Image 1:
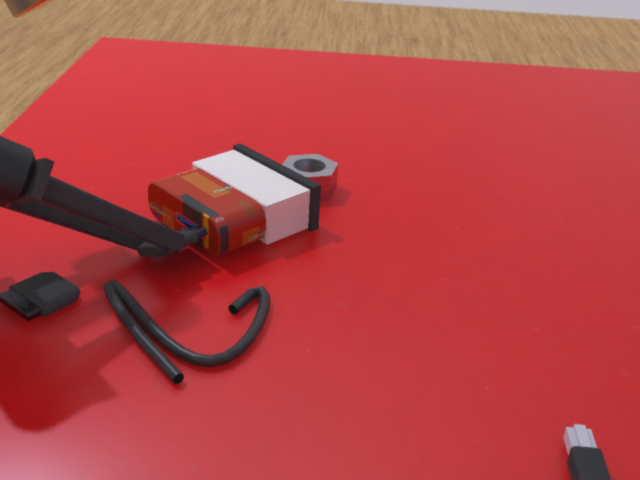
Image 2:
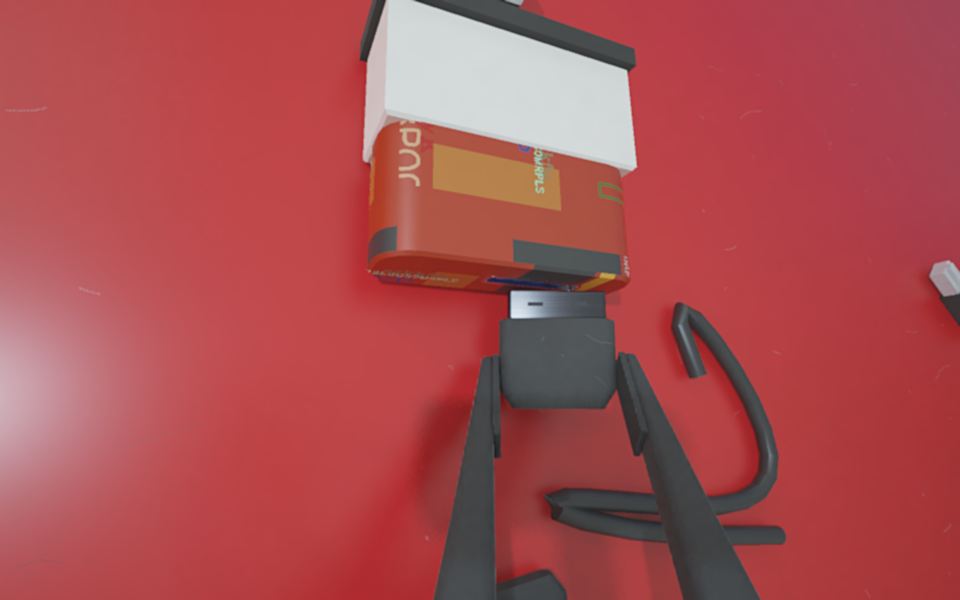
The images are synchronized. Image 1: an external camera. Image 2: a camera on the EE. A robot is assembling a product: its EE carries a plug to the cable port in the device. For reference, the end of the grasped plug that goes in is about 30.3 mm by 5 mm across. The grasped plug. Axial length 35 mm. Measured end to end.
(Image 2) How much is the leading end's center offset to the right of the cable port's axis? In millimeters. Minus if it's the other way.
6.9
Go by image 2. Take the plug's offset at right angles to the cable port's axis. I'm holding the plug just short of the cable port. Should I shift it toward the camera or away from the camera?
I should shift it toward the camera.
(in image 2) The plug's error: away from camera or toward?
Away from the camera.
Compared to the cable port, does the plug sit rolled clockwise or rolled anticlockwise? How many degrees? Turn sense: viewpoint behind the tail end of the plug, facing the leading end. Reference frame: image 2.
anticlockwise, 25.5°
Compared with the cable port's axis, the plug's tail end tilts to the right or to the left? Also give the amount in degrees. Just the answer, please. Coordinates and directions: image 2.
left, 1.8°
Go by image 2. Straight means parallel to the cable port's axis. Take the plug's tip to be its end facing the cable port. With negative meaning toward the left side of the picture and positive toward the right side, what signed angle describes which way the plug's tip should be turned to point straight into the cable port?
-1.8°
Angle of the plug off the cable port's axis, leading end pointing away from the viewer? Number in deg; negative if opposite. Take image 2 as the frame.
-3.6
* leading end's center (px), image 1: (195, 231)
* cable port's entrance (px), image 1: (190, 225)
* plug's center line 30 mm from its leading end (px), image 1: (155, 248)
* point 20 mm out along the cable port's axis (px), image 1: (163, 234)
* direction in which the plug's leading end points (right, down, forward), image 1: [0.73, -0.37, 0.57]
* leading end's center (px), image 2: (555, 292)
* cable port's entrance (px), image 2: (532, 284)
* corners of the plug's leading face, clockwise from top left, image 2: (507, 290), (606, 290), (602, 293), (507, 293)
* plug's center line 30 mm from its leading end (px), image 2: (557, 390)
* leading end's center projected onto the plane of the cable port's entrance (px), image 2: (555, 286)
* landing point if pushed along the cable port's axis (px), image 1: (197, 230)
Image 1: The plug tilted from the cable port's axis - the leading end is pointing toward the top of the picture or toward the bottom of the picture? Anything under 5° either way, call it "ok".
ok
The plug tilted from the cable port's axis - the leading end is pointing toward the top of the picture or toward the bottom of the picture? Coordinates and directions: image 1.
up
